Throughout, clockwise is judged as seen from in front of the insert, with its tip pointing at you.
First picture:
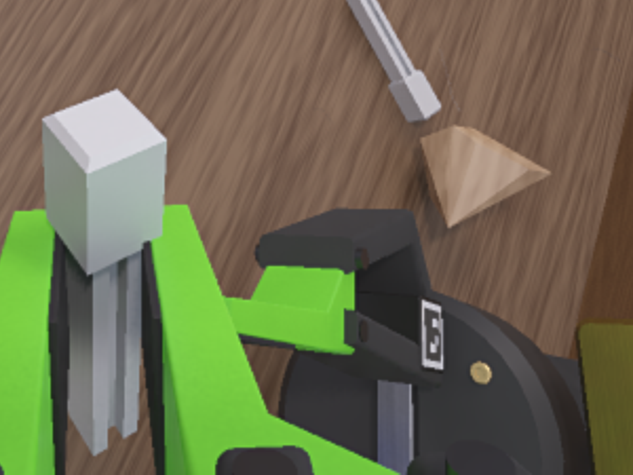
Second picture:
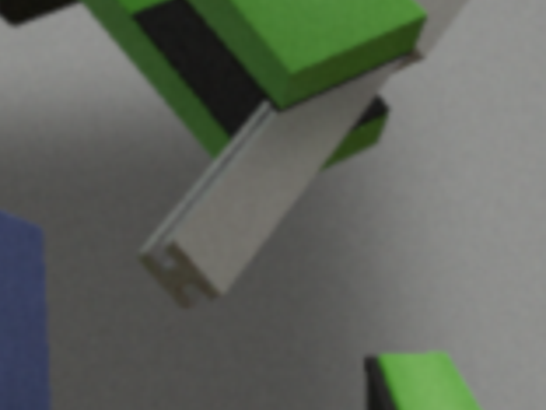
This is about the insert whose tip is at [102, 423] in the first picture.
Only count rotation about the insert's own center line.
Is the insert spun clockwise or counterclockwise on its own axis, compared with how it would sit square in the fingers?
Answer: clockwise
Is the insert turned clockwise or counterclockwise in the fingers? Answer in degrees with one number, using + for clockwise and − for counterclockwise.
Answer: +29
